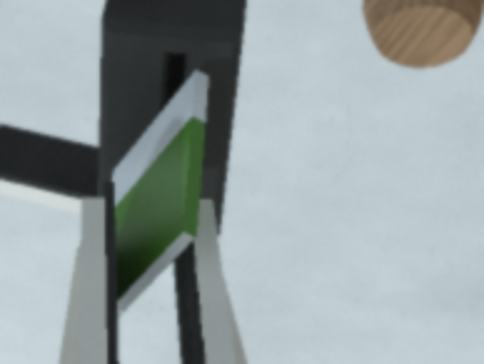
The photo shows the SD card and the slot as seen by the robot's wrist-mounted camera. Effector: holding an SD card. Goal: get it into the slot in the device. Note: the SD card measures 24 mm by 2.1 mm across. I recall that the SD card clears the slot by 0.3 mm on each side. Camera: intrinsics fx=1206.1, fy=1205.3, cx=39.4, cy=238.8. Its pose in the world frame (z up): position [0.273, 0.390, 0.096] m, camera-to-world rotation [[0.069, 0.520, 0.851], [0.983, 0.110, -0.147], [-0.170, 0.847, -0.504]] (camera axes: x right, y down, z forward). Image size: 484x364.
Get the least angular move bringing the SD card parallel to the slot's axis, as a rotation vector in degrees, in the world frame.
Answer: [2, -3, 1]
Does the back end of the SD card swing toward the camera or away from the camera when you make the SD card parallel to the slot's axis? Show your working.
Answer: If it were straight, the SD card would be seen about 38° from end-on
It's seen about 41° from end-on
Its back end leans 41 - 38 = 3° away from the camera, so its leading end points toward the camera
Answer: toward
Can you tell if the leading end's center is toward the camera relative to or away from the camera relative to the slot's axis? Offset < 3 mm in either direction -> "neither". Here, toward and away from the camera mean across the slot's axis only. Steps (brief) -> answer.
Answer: Leading end at (159, 124), slot at (172, 123)
Gap along the axis ≈ 1.5 mm
Pushed straight in, it lands at (160, 118)
Its miss has a component of 2.7 px toward the camera
Scale that way ≈ 5.25 px/mm
Offset = 2.7 / 5.25 = 0.5 mm
Answer: neither
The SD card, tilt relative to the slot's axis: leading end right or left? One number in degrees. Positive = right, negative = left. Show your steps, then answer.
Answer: Leading end at (159, 124)
30 mm back along its center line: (142, 273)
If it were straight, that would be at (135, 264)
The difference has a component of 8.4 px right
At about 7.57 px/mm, that's 8.4 / 7.57 = 1.1 mm
Its back end leans asin(1.1 / 30) = 2° that way, so its leading end points left
Answer: -2
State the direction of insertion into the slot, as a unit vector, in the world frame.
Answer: [0.26, -0.01, -0.97]
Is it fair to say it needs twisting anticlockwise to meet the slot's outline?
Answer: Yes
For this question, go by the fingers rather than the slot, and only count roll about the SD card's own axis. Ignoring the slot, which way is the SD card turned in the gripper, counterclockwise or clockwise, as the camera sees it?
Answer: It's turned clockwise in the gripper.
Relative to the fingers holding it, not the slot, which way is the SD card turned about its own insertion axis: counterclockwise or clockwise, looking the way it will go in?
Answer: Clockwise
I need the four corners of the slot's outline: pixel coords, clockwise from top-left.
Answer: (167, 55), (186, 56), (175, 185), (159, 183)
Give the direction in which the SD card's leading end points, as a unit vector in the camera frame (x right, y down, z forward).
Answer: [0.14, -0.73, 0.67]
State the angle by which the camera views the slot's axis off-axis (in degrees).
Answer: 38°
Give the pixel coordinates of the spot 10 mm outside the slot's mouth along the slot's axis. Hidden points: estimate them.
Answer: (165, 165)
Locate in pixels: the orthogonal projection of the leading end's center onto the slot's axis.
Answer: (171, 129)
